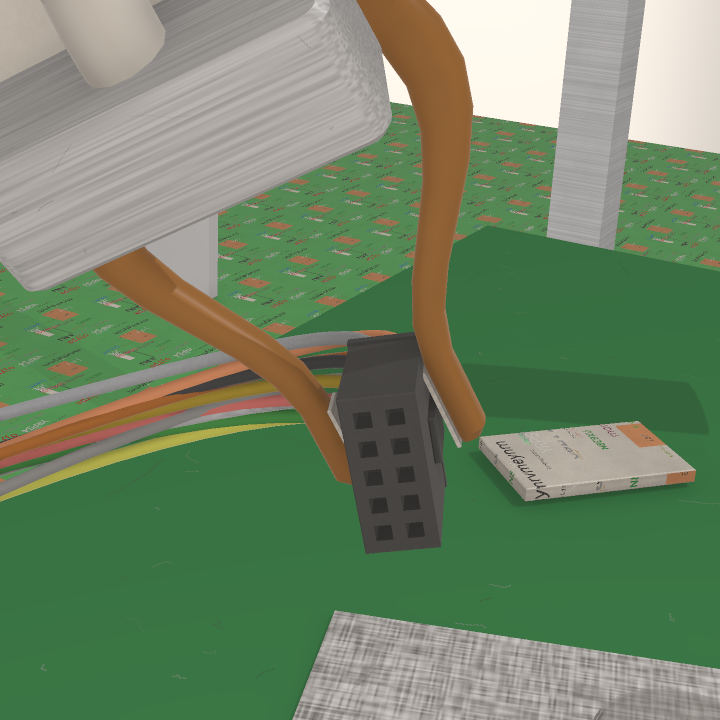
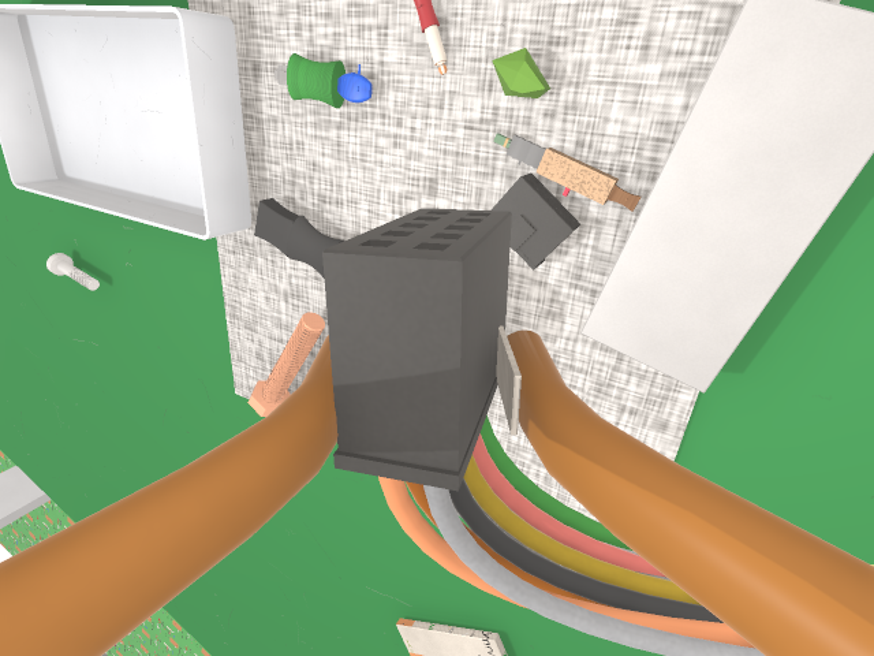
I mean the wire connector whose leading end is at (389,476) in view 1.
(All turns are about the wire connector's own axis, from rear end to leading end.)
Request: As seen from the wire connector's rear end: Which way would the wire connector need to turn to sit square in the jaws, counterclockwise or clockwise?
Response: Clockwise

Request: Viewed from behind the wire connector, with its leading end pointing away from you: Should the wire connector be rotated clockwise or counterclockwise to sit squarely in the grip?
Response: Clockwise

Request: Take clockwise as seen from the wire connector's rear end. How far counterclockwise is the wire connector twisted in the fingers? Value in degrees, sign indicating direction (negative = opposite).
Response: 16
